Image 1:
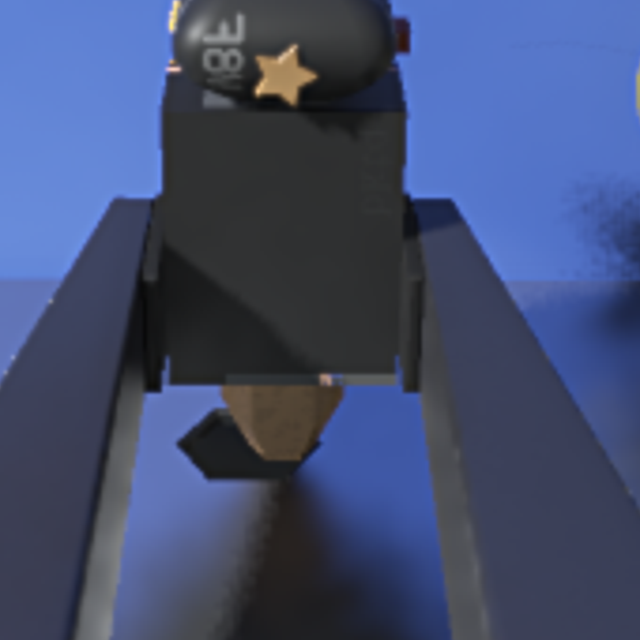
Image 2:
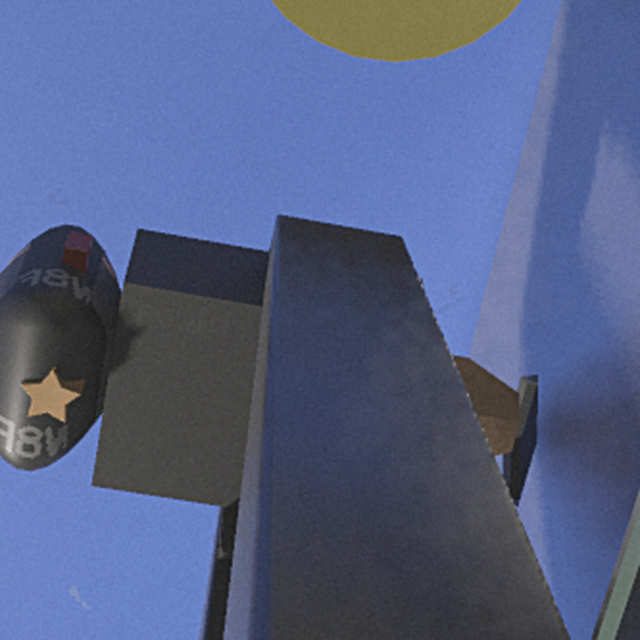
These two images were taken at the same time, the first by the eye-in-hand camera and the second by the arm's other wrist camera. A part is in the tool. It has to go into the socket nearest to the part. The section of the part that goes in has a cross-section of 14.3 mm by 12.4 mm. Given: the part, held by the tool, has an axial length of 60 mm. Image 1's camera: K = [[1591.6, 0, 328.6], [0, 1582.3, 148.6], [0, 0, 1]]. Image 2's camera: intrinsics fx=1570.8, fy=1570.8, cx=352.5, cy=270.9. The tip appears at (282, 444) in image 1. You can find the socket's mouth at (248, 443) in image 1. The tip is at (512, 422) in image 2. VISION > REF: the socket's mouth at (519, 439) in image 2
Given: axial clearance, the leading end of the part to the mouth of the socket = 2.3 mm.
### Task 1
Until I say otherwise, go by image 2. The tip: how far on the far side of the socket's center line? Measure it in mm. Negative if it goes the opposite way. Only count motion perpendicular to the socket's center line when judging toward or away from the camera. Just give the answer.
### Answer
-5.0
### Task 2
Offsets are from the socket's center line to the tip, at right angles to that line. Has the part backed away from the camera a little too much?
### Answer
No
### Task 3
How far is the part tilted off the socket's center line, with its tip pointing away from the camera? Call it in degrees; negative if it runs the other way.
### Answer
0
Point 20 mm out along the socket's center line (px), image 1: (248, 297)
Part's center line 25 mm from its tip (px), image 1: (283, 255)
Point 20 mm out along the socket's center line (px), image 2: (351, 412)
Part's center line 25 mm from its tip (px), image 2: (295, 386)
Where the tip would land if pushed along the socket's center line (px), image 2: (531, 425)
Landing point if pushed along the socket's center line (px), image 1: (282, 460)
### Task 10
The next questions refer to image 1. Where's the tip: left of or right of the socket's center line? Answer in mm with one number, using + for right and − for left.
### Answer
3.9
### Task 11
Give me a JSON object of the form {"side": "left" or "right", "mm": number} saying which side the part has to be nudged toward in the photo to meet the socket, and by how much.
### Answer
{"side": "left", "mm": 3.9}
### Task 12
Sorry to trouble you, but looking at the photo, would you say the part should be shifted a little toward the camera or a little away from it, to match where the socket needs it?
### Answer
away
